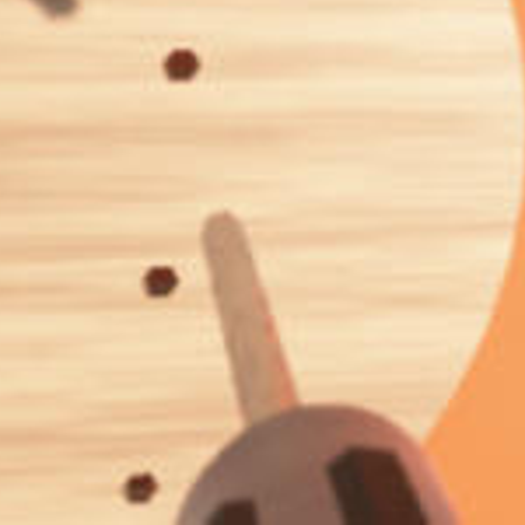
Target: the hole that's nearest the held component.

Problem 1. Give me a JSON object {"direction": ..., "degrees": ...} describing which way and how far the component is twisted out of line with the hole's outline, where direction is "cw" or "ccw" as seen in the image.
{"direction": "ccw", "degrees": 12.6}

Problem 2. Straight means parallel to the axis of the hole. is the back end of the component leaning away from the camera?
no

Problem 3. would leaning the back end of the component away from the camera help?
yes

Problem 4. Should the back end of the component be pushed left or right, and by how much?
Left, 3.1°

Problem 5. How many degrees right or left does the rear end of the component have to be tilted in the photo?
3.1° left.

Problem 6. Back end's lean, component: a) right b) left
a

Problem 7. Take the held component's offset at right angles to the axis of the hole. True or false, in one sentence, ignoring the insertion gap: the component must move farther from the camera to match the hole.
False, it must not move farther from the camera.

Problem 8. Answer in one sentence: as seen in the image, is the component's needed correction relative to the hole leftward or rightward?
Its needed correction is leftward.
